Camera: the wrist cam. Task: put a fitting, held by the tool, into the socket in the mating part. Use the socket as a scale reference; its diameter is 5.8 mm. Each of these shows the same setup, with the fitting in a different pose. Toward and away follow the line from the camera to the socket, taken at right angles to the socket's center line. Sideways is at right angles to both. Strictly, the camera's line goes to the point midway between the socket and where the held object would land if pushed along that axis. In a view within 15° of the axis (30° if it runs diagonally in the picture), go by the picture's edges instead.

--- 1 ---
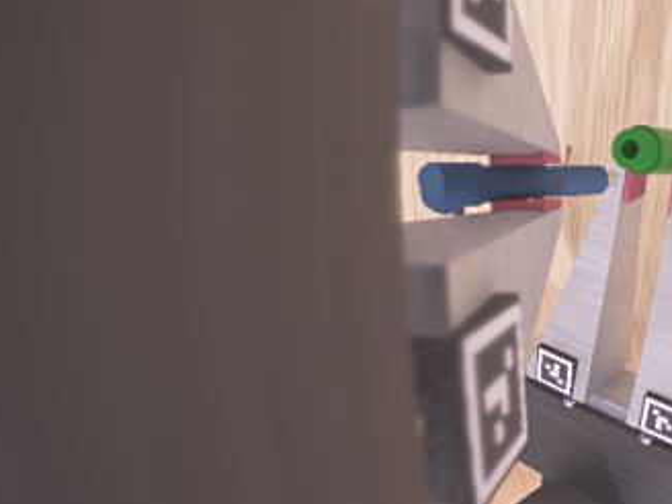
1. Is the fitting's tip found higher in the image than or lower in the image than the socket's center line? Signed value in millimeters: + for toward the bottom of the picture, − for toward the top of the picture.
+8.3

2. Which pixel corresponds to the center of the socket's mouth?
(629, 149)

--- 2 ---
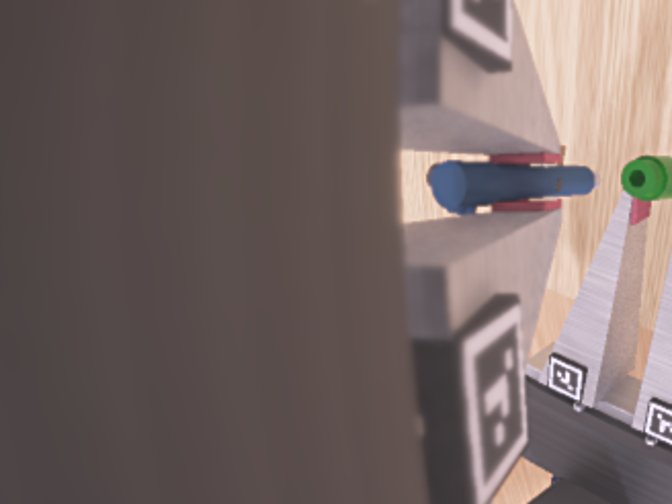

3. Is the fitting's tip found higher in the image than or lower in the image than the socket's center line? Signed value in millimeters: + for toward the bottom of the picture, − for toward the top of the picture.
0.0

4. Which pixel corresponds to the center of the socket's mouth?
(637, 178)

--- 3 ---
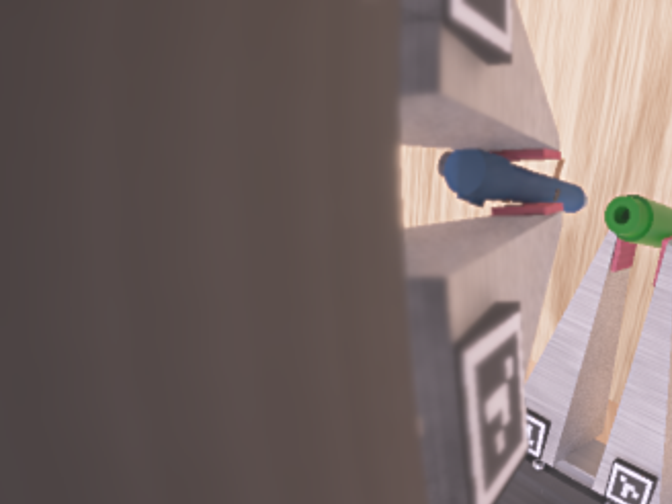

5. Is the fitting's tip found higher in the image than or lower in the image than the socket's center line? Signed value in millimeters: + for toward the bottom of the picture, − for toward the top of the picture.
-0.6

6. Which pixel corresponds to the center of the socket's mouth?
(621, 215)

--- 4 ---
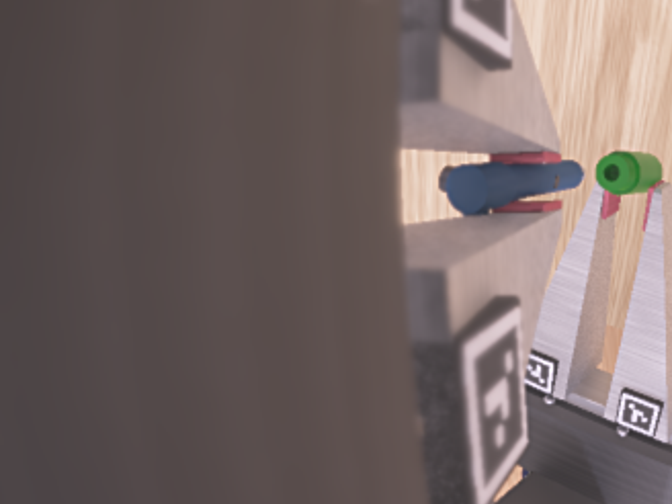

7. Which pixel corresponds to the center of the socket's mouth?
(611, 172)

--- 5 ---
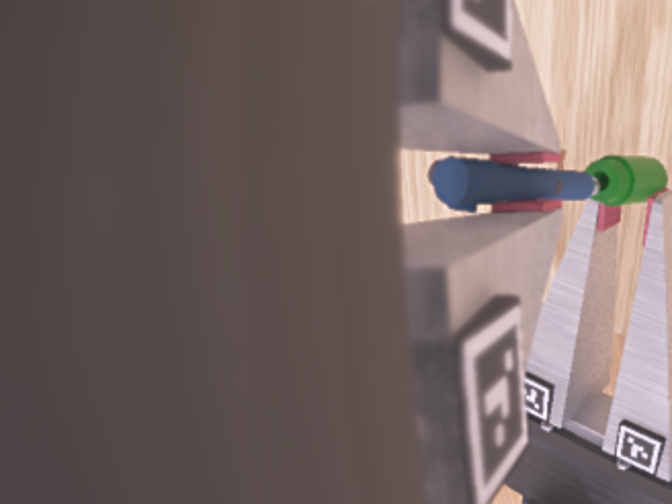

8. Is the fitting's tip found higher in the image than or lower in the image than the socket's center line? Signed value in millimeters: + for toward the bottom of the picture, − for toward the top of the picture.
+1.4

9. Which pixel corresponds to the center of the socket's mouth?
(600, 181)

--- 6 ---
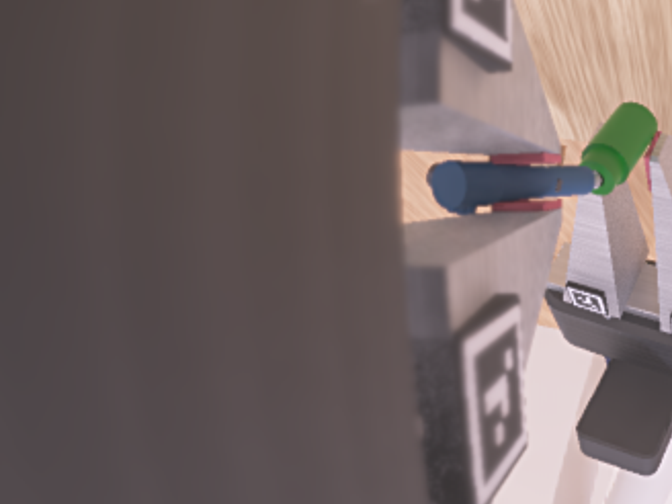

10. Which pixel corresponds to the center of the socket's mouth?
(594, 178)

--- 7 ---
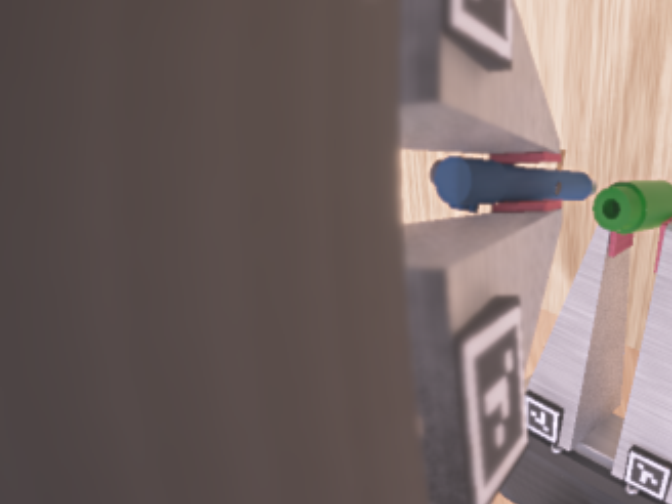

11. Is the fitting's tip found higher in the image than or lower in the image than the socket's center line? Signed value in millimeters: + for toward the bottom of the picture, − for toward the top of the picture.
-6.5

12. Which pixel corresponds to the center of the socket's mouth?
(611, 209)
